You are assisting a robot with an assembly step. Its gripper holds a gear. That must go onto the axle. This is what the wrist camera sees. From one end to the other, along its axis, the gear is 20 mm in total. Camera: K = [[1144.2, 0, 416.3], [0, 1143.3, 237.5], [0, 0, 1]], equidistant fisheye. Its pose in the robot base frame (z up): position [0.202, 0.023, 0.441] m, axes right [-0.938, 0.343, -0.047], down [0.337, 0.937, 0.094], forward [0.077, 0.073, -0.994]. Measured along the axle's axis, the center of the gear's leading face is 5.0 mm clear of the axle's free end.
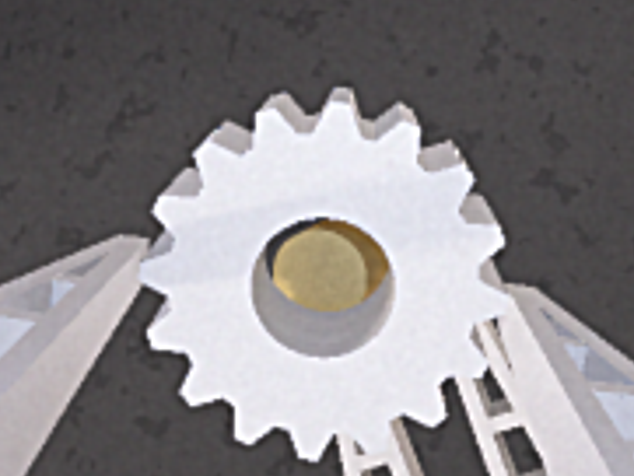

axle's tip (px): (319, 277)
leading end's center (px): (327, 250)
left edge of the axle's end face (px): (272, 276)
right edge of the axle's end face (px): (366, 279)
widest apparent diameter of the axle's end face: 97 px
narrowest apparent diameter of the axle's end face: 92 px
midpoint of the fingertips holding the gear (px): (323, 281)
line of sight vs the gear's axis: 13 deg
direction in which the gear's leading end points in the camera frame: [-0.05, -0.22, 0.97]
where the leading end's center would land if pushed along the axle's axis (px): (336, 244)

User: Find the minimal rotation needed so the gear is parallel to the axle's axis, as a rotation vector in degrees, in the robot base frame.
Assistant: [9, 9, -1]

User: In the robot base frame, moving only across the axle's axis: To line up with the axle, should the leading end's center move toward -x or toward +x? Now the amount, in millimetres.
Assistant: +x, 3.9 mm

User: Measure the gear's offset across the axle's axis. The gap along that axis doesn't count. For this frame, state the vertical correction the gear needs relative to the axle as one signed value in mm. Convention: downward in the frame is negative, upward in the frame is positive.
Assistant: -4.7 mm

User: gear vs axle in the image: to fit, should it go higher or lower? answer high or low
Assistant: low

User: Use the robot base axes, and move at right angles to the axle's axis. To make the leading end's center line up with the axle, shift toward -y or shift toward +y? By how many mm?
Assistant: +y, 3.5 mm

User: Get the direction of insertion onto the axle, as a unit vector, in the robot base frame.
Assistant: [-0.12, 0.00, -0.99]

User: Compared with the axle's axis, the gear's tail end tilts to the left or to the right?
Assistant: right

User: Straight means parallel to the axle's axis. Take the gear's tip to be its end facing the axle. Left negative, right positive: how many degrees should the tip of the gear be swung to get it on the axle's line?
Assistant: 12°

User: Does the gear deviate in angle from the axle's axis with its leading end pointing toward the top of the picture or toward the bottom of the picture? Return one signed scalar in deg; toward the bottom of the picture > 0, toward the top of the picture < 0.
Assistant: -5

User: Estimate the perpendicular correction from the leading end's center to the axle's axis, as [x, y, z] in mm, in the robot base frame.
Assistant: [3.9, 3.5, -0.5]
